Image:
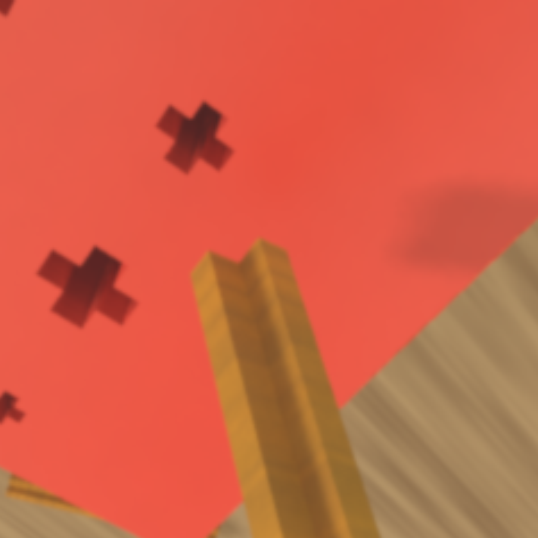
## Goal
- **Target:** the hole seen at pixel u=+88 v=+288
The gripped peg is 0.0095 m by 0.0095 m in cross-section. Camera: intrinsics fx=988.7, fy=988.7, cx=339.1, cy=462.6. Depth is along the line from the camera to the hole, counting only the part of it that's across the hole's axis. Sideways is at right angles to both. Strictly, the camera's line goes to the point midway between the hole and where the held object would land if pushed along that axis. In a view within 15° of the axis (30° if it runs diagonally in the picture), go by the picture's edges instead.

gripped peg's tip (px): [243, 280]
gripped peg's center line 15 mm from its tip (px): [277, 401]
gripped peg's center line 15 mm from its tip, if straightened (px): [221, 382]
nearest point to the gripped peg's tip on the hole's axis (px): [61, 352]

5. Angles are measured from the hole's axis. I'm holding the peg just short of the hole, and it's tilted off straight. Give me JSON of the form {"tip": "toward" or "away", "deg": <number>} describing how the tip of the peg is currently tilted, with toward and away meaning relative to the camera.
{"tip": "toward", "deg": 3}

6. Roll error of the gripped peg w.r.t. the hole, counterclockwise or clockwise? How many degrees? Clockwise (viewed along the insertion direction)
0°

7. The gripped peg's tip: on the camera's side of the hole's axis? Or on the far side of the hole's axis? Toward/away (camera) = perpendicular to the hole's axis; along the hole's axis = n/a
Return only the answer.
camera's side

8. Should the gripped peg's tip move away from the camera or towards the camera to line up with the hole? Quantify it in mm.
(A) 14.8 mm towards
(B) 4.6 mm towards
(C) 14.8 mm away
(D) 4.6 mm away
C

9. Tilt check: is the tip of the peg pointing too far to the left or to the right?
left

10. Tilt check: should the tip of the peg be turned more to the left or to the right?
right
